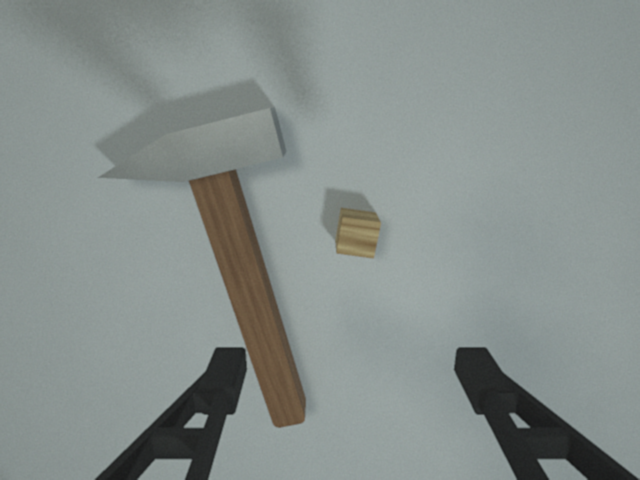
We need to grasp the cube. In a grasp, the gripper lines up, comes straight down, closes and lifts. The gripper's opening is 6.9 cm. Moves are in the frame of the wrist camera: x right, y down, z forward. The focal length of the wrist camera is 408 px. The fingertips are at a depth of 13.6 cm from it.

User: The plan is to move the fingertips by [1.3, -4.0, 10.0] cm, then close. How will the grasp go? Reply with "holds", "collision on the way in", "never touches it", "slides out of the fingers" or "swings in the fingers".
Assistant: never touches it
